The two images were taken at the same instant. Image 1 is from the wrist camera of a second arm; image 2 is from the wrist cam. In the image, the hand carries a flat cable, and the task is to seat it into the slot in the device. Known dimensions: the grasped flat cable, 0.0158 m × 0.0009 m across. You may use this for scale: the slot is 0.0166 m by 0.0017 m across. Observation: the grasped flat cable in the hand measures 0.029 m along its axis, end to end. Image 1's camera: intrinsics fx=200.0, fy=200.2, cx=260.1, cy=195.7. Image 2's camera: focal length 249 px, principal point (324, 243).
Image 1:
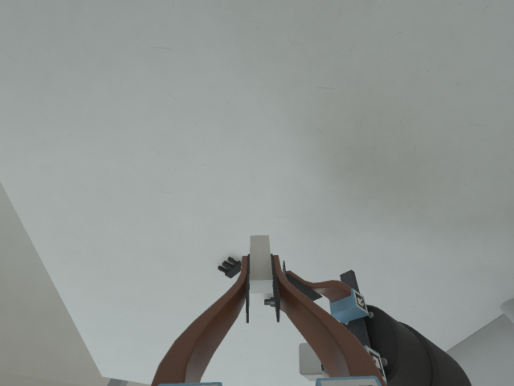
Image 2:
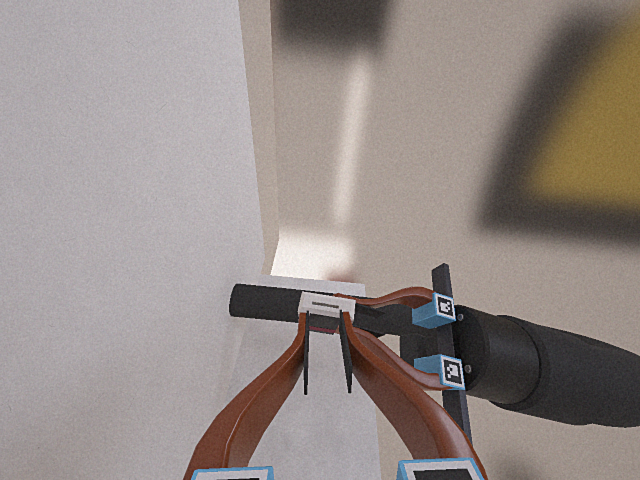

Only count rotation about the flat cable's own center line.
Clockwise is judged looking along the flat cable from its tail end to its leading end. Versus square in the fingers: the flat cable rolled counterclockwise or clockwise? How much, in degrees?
9° clockwise
